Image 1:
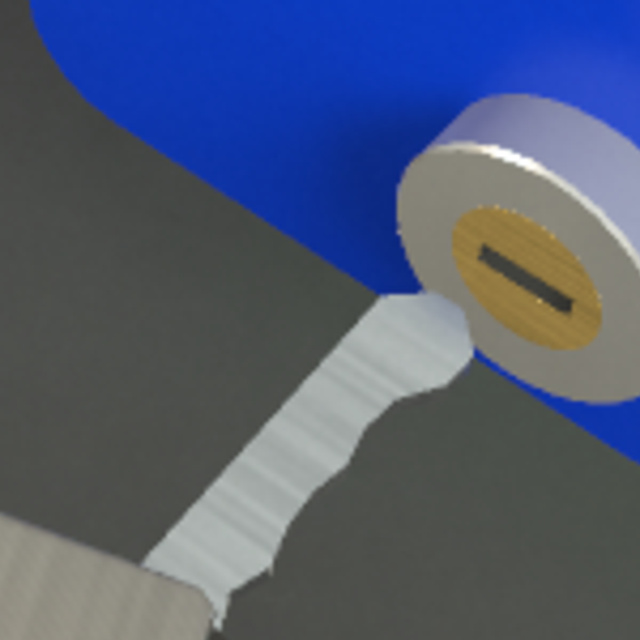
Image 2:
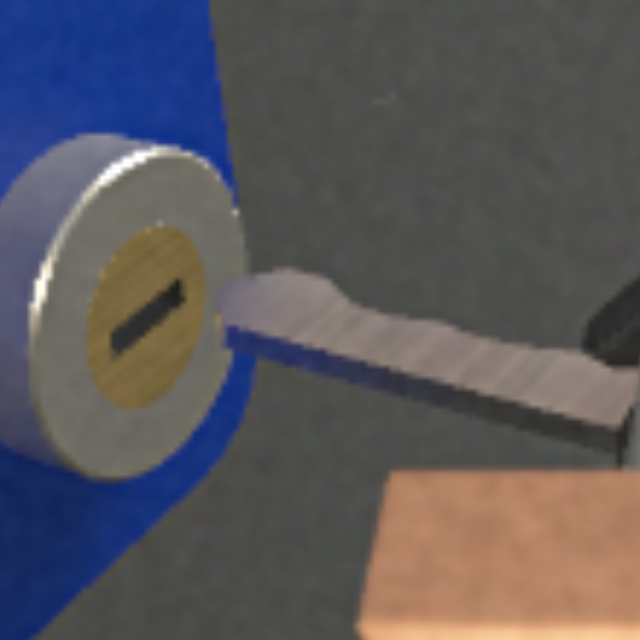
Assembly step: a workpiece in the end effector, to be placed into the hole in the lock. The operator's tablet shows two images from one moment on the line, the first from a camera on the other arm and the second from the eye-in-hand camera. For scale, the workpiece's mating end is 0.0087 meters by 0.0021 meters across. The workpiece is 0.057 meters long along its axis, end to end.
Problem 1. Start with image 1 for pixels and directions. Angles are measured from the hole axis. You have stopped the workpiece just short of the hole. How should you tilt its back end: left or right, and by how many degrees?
Left, 2°
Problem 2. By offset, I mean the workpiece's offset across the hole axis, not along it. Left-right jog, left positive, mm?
-2.9 mm
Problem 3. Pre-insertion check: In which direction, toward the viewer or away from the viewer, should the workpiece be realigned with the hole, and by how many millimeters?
Away from the viewer, 4.1 mm
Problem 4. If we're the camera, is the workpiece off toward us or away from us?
toward us
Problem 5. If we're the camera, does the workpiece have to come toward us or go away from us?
away from us
